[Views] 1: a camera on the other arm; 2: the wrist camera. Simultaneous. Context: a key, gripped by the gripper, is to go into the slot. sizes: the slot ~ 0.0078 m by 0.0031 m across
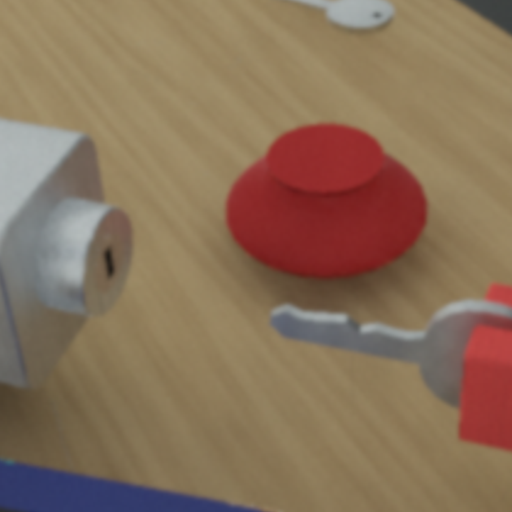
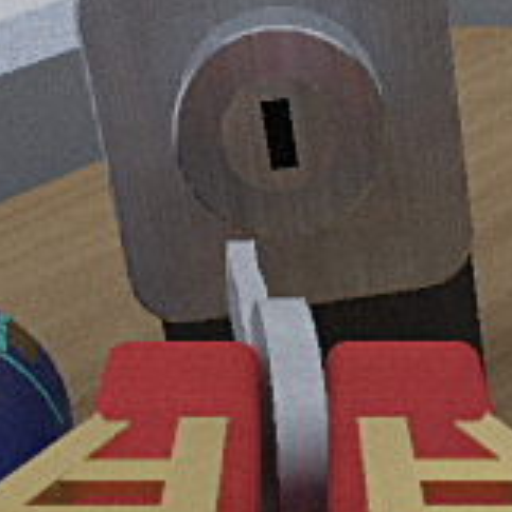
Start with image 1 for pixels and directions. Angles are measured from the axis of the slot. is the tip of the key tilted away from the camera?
no

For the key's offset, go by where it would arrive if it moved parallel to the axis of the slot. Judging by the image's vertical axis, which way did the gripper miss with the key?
Down

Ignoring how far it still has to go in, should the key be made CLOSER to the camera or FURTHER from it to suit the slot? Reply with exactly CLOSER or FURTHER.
FURTHER

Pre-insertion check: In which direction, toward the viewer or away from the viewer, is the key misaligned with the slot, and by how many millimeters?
Toward the viewer, 1.8 mm

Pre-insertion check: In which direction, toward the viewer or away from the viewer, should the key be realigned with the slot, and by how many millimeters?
Away from the viewer, 1.8 mm
